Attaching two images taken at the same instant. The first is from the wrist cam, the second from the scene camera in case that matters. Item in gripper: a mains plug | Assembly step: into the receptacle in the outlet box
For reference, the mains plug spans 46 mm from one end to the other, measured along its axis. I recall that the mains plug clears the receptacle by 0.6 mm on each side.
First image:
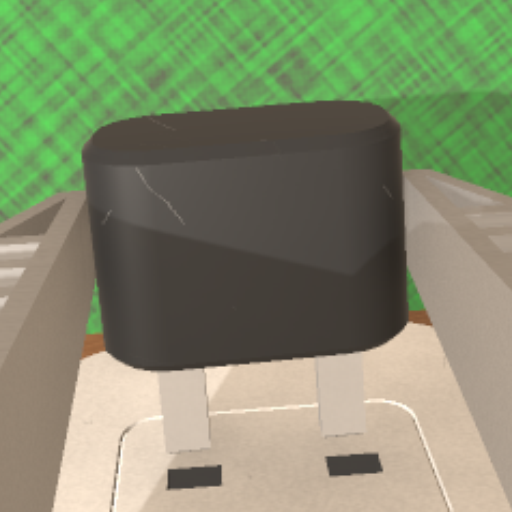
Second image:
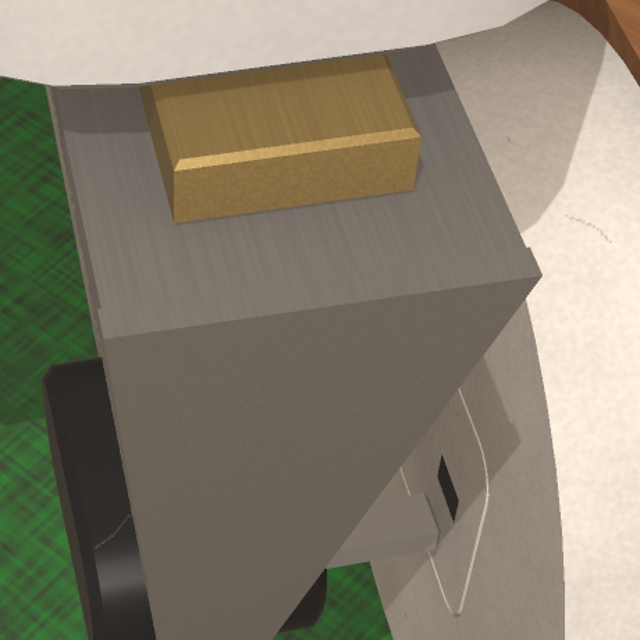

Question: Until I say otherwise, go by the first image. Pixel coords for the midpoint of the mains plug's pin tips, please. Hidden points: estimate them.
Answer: (266, 438)
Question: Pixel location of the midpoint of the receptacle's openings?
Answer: (274, 470)
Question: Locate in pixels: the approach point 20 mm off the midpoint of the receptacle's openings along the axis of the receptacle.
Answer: (268, 337)
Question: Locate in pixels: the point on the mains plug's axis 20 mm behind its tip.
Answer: (255, 308)
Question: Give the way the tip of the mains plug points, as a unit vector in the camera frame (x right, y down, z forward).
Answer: [0.07, 0.97, 0.25]
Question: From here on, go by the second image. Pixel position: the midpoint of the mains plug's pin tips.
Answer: (407, 453)
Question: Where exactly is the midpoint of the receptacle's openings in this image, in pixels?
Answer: (423, 420)
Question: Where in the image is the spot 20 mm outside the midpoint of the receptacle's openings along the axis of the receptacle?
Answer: (275, 443)
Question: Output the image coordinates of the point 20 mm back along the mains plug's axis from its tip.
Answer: (262, 478)
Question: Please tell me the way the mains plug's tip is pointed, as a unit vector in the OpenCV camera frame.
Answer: [0.98, -0.16, 0.09]
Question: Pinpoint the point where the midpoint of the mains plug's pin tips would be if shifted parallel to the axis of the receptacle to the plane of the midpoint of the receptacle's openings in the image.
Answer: (420, 451)
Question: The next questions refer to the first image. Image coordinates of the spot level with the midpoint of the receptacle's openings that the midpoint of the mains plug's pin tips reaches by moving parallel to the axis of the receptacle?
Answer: (266, 449)
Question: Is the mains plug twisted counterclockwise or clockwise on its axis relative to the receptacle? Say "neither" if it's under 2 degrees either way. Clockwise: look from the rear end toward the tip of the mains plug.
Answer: neither
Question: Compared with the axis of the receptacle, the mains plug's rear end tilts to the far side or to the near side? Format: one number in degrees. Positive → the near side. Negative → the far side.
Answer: 0
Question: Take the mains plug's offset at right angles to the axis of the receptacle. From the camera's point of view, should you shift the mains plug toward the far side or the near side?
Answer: The near side
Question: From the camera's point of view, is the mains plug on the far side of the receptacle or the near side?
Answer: The far side
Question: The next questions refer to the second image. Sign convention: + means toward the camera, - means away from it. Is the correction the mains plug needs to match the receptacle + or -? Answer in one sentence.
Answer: The correction is +.
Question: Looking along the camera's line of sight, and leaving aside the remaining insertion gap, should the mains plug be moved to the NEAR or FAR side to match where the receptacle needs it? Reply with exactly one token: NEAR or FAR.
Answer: NEAR
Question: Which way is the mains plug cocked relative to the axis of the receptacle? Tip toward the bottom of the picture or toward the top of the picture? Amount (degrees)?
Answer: 1 degree up
